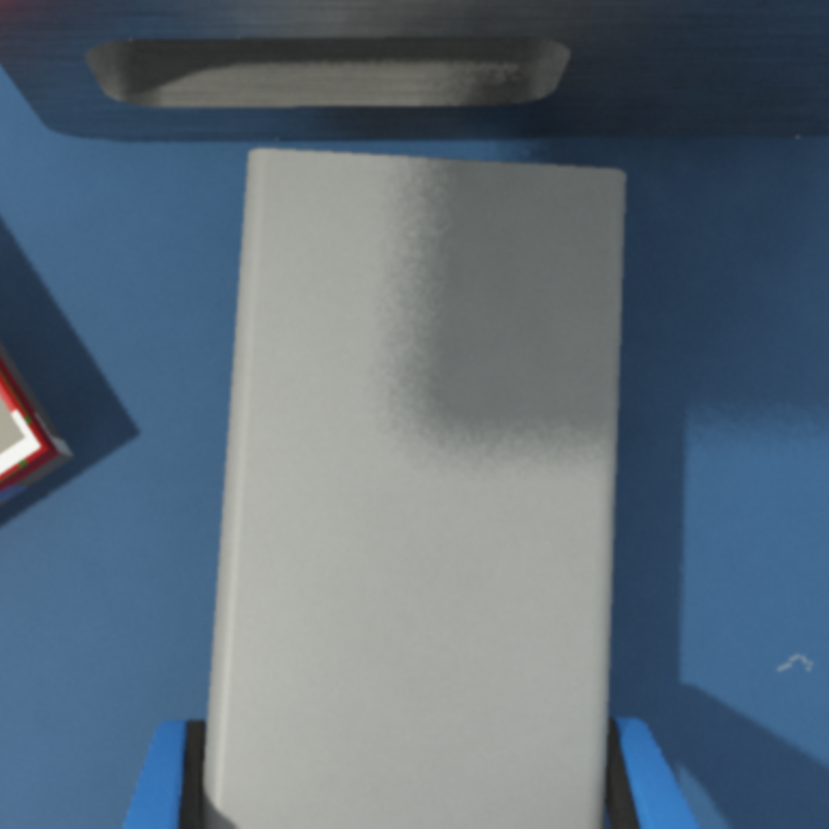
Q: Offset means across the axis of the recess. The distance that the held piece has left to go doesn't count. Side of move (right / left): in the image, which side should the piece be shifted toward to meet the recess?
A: Left
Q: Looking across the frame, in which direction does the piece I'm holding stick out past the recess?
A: To the right.
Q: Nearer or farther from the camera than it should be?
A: farther
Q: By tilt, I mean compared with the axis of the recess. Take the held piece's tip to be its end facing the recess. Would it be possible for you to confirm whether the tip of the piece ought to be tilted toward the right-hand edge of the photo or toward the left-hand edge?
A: It ought to be tilted toward the left-hand edge.
